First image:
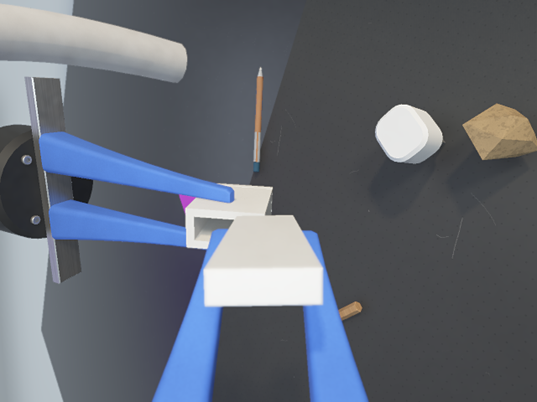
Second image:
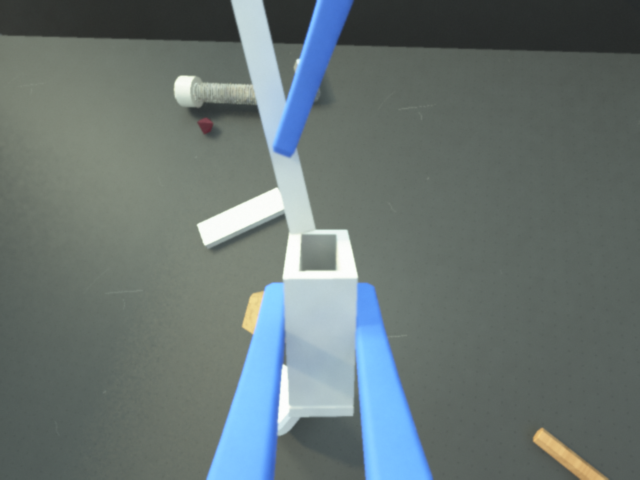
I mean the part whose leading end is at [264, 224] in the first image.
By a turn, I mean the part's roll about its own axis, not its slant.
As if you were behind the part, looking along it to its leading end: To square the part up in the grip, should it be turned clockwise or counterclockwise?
clockwise
